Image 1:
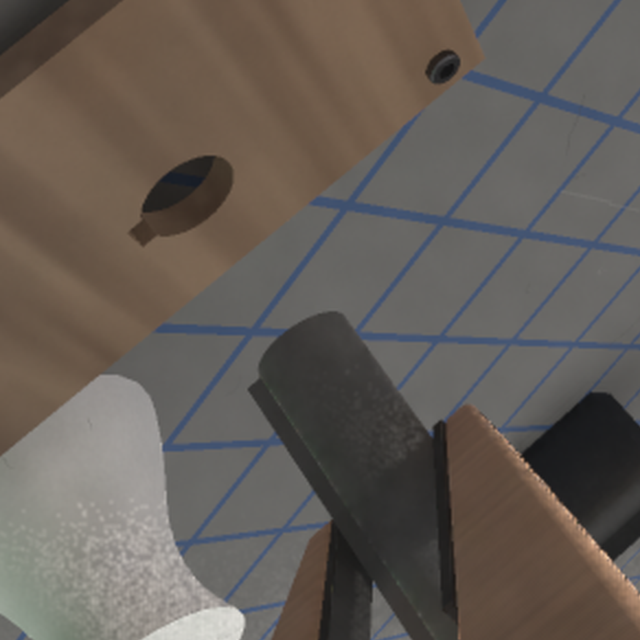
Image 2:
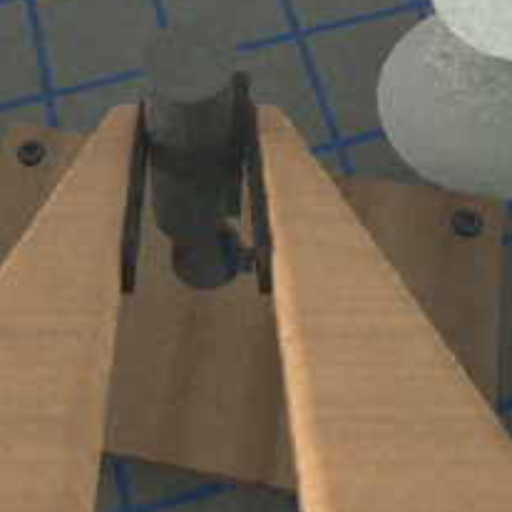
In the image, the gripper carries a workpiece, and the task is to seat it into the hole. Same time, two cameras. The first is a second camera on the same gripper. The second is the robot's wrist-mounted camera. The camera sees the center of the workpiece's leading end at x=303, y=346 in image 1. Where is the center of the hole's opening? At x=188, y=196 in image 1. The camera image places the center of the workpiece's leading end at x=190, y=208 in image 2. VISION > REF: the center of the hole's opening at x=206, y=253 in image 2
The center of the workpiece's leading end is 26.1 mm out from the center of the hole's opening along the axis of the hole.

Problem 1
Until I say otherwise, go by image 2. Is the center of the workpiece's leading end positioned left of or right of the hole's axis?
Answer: Left
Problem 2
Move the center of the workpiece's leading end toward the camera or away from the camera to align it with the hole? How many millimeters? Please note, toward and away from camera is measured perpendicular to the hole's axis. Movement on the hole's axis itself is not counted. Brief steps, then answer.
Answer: Image 2: leading end at x=190, y=208, hole at x=206, y=253
Image 1: leading end at x=303, y=346, hole at x=188, y=196
Let g be the gap along the axis, d the offset away from image 2's camera, and s the offset to the right in image 2
s ≈ -1.5 mm
In image 2 it looks 6.2 mm out along the axis: 0.39 g + 0.92 d + 0.01 s = 6.2
In image 1 it looks 18.9 mm out along the axis: 0.82 g + 0.53 d + 0.22 s = 18.9
Solving: g = 26.3 mm, d = -4.4 mm
So: Away, 4.4 mm
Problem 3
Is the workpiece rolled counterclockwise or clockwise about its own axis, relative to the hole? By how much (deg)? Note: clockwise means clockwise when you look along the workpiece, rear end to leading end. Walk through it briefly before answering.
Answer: Across its leading end, its midline runs from x=146, y=208 to x=234, y=208
Matched to the hole, that would run from x=147, y=200 to x=233, y=216
So it's rolled about 12° counterclockwise
So: Counterclockwise, 12°
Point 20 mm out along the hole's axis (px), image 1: x=284, y=320
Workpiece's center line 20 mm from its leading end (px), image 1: x=412, y=504
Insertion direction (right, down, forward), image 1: [-0.58, -0.66, 0.47]
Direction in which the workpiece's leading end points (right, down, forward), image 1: [-0.54, -0.71, 0.45]
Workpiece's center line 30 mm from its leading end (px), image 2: x=189, y=92
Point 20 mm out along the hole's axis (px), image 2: x=199, y=198
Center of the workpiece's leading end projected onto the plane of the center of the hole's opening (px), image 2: x=200, y=280
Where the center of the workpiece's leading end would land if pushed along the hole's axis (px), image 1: x=172, y=178
